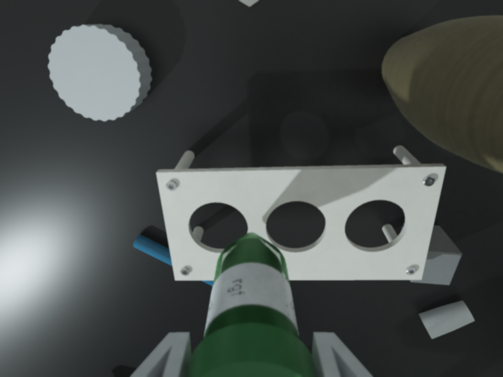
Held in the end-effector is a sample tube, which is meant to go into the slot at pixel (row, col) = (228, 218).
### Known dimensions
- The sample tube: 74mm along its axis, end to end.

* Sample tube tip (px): x=251, y=238
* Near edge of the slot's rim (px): x=221, y=202
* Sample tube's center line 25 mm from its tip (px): x=251, y=275
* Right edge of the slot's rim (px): x=247, y=233
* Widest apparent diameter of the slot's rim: 60 px
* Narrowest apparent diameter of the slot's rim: 50 px
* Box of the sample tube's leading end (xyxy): [244, 232, 258, 245]
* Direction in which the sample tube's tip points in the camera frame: [0.00, -0.35, 0.94]
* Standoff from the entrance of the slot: 6 mm
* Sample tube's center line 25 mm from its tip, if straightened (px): x=248, y=281
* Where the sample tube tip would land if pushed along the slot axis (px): x=252, y=230
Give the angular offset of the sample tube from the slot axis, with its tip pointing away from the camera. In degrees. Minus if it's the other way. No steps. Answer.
6
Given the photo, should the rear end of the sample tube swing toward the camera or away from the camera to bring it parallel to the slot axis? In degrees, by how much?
Away, 6 deg
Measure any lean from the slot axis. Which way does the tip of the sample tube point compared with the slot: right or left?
Left
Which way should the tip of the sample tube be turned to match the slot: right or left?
Right
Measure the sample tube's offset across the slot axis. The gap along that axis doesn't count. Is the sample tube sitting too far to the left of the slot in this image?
No
